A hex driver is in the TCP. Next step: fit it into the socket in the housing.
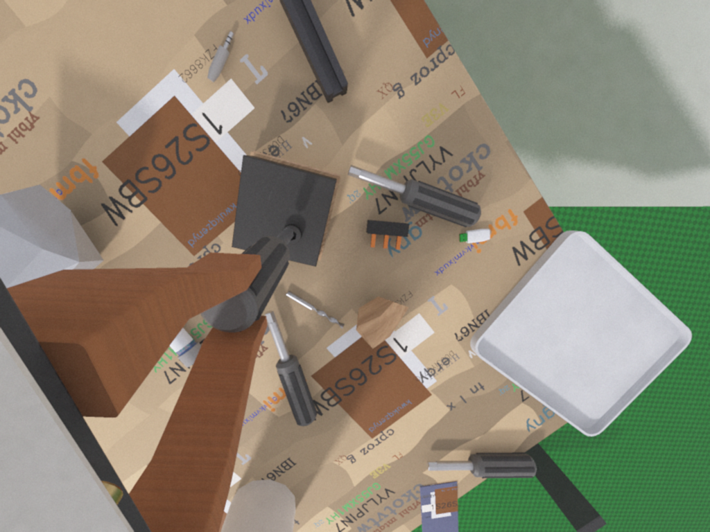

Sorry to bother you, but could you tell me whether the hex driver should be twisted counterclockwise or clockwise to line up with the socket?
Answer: Clockwise

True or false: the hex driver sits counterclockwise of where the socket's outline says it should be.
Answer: True.

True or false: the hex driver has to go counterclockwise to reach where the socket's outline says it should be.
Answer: False.

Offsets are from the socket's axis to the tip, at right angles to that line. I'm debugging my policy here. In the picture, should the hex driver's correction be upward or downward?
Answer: Downward

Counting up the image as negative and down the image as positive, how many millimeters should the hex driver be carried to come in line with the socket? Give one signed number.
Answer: +3.9 mm
